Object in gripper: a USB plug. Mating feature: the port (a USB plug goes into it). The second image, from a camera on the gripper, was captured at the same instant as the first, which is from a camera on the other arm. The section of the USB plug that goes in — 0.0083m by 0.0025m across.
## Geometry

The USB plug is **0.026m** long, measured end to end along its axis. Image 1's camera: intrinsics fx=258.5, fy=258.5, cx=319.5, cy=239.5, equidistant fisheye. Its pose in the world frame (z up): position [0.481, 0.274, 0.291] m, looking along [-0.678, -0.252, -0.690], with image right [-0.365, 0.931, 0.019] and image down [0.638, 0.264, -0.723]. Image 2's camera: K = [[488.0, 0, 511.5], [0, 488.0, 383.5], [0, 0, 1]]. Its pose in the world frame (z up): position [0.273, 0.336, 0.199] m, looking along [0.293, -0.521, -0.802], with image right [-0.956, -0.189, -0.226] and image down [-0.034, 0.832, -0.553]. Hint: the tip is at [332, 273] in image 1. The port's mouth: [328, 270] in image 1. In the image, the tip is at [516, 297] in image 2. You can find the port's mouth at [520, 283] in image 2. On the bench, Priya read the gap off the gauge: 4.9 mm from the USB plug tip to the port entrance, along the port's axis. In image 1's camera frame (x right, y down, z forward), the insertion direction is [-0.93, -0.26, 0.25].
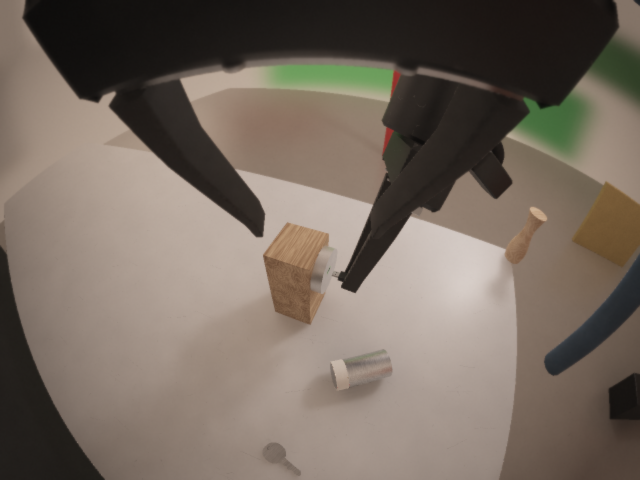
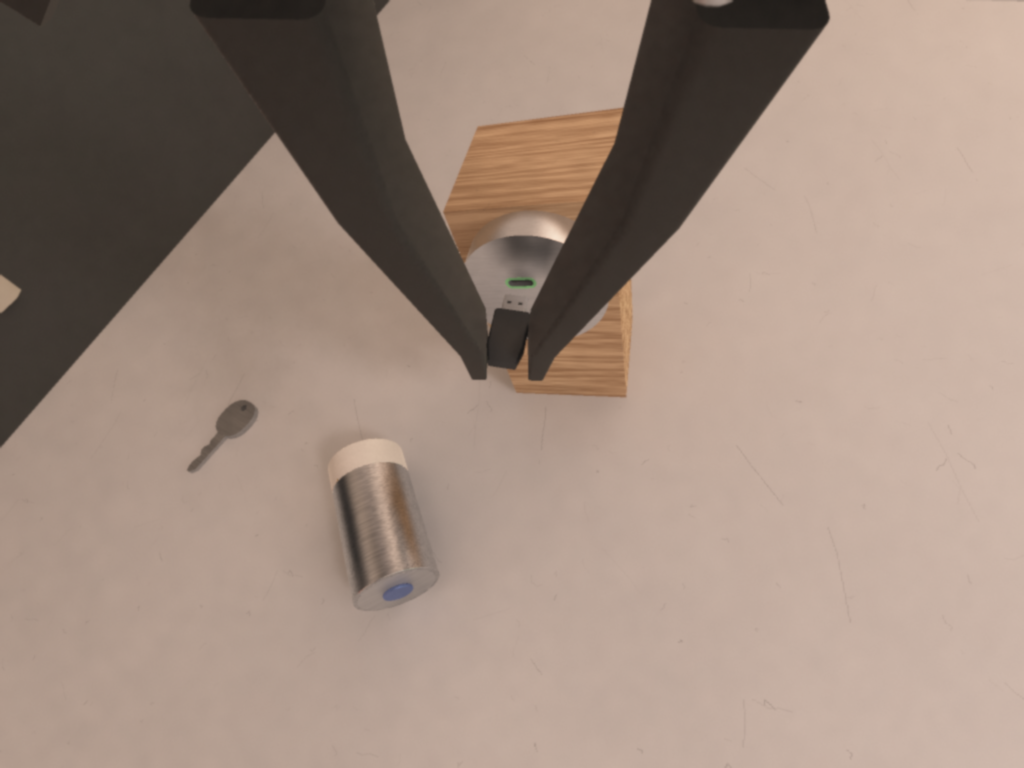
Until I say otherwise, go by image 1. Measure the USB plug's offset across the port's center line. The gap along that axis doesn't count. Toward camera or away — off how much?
0.7 mm away from the camera.
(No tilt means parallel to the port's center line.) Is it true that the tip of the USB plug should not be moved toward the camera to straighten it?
Yes
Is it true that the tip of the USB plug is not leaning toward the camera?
No
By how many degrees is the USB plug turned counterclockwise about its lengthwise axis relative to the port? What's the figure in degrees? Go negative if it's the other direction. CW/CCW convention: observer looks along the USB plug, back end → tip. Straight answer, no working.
-14
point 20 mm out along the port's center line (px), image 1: [347, 275]
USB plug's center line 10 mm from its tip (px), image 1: [342, 276]
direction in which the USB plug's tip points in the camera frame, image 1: [-0.93, -0.30, 0.21]
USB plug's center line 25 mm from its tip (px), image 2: [502, 361]
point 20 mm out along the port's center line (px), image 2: [509, 329]
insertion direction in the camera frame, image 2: [0.19, -0.83, 0.52]
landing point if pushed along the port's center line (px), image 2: [519, 286]
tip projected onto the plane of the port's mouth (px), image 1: [328, 271]
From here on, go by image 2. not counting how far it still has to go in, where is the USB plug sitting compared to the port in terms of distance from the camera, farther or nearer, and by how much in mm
farther, 1.8 mm
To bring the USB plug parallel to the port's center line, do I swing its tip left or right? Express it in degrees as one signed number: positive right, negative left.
1
